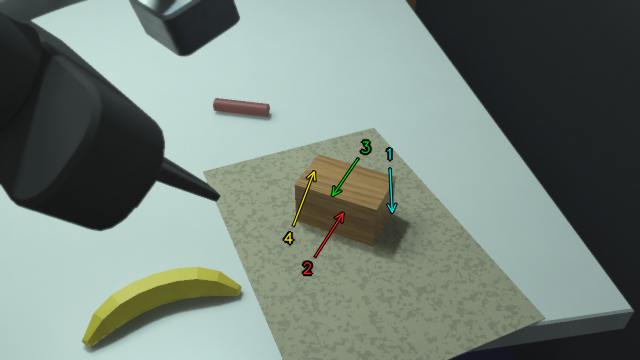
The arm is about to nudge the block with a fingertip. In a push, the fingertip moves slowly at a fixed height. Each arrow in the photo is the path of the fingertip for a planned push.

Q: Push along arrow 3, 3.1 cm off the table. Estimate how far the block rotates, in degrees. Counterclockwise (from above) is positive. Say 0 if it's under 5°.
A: 36
